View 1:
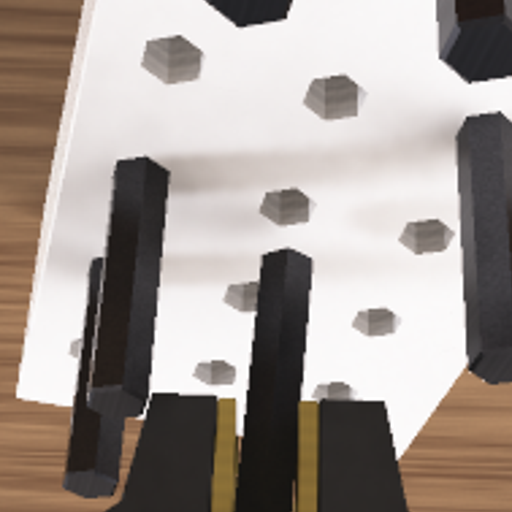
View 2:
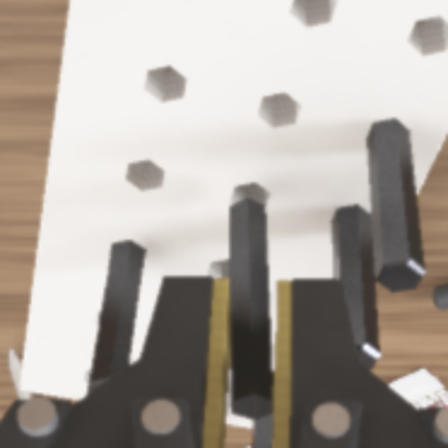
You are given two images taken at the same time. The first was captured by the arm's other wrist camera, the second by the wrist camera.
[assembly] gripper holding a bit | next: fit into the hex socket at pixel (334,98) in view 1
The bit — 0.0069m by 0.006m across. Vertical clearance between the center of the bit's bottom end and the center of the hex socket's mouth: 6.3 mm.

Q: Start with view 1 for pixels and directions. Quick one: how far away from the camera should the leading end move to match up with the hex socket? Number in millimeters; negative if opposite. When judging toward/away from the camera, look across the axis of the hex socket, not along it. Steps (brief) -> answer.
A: View 1: leading end at [287, 262], hex socket at [334, 98]
View 2: leading end at [247, 211], hex socket at [225, 272]
Let g be the gap along the axis, d the offset away from view 1's camera, and s the offset to the right in view 1
s ≈ -4.9 mm
In view 1 it looks 18.7 mm out along the axis: 0.7 g + 0.71 d + 0.02 s = 18.7
In view 2 it looks -9.8 mm out along the axis: 0.72 g - 0.69 d + 0.07 s = -9.8
Solving: g = 6.3 mm, d = 20.3 mm
Final answer: -20.3
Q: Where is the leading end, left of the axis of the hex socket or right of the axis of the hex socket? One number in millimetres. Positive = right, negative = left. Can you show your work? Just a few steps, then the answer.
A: Leading end at [287, 262], hex socket at [334, 98]
Gap along the axis ≈ 6.3 mm
Pushed straight in, it lands at [289, 221]
Its miss has a component of 43.0 px left
Scale that way ≈ 8.84 px/mm
Offset = 43.0 / 8.84 = 4.9 mm
Final answer: -4.9
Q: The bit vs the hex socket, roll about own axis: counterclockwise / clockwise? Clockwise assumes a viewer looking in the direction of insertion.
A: counterclockwise
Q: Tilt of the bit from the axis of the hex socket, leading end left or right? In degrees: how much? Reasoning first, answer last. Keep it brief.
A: Leading end at [287, 262]
30 mm back along its center line: [265, 487]
If it were straight, that would be at [280, 486]
The difference has a component of 14.8 px left
At about 9.43 px/mm, that's 14.8 / 9.43 = 1.6 mm
Its back end leans asin(1.6 / 30) = 3° that way, so its leading end points right
Final answer: right, 3°
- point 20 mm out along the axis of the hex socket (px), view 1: [333, 245]
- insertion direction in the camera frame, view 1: [0.02, -0.86, 0.50]
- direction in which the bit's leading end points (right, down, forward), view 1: [0.07, -0.87, 0.49]
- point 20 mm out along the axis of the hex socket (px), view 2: [219, 358]
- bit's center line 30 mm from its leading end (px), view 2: [251, 355]
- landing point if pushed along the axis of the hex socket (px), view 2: [248, 186]
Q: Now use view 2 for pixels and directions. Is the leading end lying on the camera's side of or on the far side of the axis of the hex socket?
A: camera's side
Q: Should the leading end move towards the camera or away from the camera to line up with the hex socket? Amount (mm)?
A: away, 20.6 mm
